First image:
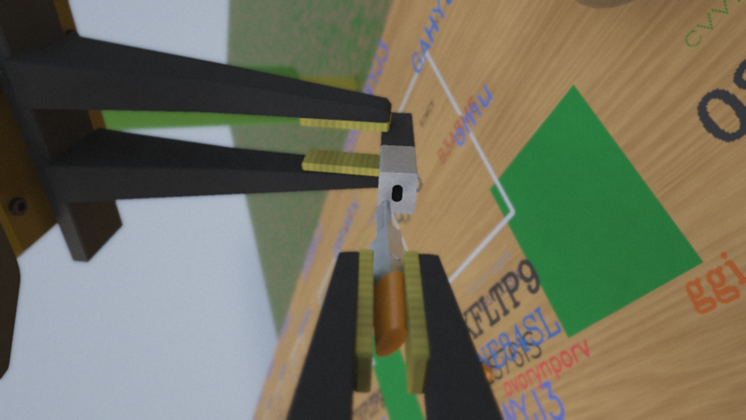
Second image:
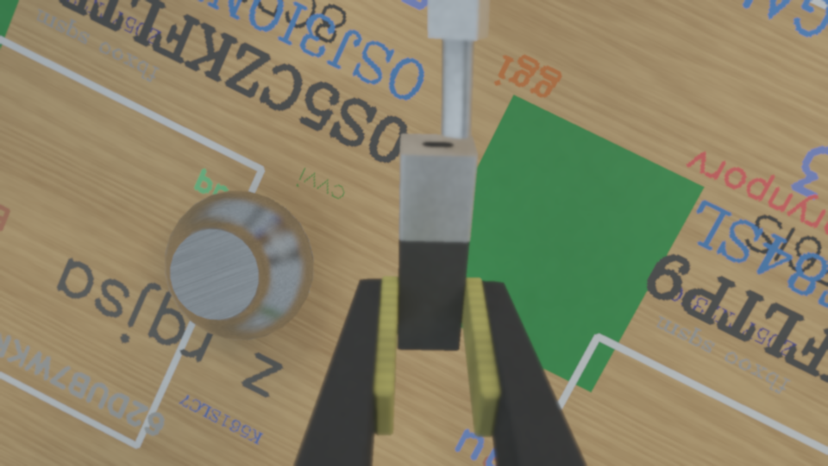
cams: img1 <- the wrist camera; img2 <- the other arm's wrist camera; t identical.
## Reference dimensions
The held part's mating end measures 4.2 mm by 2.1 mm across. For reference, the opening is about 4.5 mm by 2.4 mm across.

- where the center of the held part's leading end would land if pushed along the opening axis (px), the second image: [454, 152]
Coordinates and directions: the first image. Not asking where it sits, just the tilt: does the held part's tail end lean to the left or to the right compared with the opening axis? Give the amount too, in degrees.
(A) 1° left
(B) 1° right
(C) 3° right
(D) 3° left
C
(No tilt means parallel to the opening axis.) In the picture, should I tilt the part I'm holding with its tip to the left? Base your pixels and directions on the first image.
No
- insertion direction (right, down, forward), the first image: [0.03, -0.55, 0.83]
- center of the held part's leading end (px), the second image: [456, 135]
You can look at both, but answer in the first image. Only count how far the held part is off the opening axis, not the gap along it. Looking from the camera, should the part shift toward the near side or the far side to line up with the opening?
Near side
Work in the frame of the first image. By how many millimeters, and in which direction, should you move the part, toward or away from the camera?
2.0 mm toward the camera
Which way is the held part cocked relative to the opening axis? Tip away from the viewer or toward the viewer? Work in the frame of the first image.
away
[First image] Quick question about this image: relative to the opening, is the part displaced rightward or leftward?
It's displaced leftward.
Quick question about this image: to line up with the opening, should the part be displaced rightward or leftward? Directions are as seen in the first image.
It should be displaced rightward.
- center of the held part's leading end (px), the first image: [383, 206]
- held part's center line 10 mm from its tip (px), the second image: [457, 57]
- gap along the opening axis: 2.5 mm
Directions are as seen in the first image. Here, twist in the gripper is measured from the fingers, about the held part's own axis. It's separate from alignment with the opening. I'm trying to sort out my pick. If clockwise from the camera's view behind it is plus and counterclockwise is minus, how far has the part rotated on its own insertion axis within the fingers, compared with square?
30°
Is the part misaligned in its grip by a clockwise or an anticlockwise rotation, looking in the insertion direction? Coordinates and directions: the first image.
Clockwise
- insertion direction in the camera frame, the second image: [-0.03, 0.87, 0.50]
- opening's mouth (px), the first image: [397, 193]
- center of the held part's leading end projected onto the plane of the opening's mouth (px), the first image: [383, 201]
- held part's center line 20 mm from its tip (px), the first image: [386, 261]
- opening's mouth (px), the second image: [437, 144]
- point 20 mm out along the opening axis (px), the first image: [398, 248]
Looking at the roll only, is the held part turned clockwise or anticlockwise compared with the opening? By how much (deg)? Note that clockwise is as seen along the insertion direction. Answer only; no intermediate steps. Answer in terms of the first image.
30° clockwise
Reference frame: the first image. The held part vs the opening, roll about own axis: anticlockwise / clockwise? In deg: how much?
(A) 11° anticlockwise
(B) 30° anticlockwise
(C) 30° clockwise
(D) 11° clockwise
C
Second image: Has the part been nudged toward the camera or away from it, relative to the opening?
Toward it
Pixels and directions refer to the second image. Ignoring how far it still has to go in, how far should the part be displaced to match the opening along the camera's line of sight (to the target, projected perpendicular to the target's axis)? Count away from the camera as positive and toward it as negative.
+2.8 mm
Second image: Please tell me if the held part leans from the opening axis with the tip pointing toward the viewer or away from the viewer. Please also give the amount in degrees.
2° toward
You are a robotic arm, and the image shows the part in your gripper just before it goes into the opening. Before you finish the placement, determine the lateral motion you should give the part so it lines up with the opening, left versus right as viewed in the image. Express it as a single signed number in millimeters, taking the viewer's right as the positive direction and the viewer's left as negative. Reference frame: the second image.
-2.4 mm
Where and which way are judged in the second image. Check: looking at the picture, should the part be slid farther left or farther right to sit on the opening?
Farther left
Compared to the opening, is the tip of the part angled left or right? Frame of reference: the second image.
Right.
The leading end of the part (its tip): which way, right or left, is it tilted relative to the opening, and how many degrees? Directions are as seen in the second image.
Right, 3°
